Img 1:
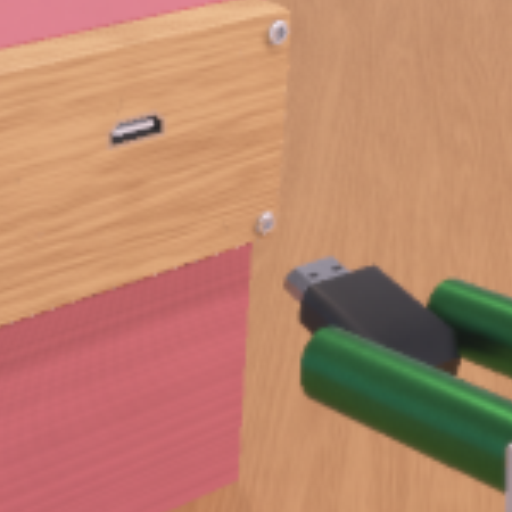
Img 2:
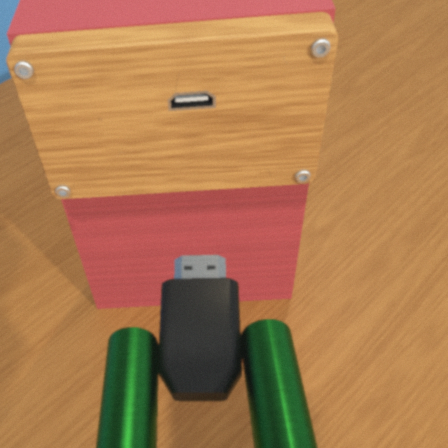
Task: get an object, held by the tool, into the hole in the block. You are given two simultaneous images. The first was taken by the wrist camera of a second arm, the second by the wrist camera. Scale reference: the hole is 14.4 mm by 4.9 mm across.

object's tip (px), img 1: (310, 270)
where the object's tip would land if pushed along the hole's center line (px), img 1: (136, 161)
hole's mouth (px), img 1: (136, 129)
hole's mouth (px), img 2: (191, 100)
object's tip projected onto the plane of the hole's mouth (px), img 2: (193, 121)
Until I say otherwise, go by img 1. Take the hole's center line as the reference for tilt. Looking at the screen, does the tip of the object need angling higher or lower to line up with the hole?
Lower
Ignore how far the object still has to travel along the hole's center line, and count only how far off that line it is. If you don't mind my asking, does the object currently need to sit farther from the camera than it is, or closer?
closer
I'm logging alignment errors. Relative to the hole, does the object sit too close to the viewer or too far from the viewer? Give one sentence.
It sits too far from the viewer.
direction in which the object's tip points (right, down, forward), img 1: [-0.56, -0.58, 0.60]
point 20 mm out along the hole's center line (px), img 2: (193, 136)
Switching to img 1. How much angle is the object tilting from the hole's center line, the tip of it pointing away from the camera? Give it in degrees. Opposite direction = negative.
-3
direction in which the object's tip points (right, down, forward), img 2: [0.02, -0.85, 0.53]
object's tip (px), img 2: (200, 259)
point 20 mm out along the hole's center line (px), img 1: (186, 159)
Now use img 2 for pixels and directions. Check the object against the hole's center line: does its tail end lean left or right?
left
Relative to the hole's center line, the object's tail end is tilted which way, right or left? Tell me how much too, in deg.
2° left
